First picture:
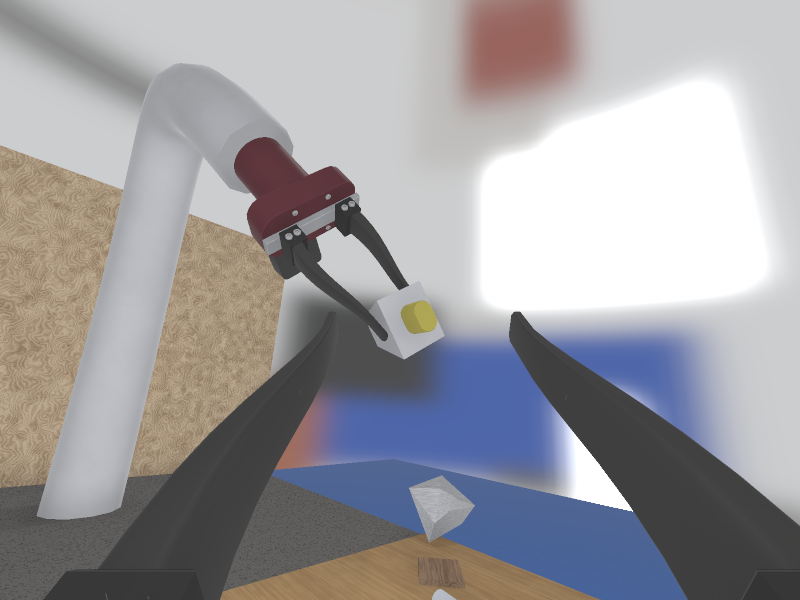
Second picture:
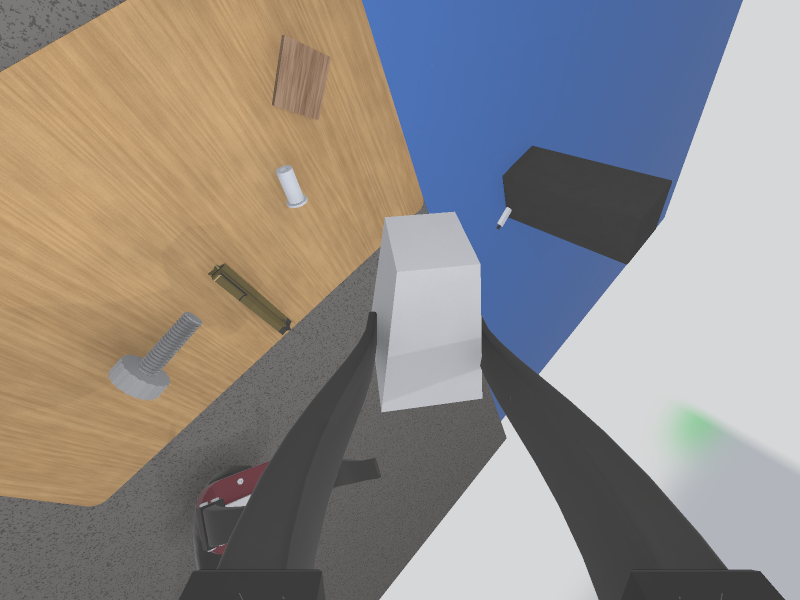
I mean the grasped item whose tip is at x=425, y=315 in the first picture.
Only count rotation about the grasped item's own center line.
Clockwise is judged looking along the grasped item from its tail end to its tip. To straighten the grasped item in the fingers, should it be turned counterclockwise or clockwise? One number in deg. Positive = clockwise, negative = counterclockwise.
8
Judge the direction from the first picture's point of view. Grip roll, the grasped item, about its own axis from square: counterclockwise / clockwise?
clockwise
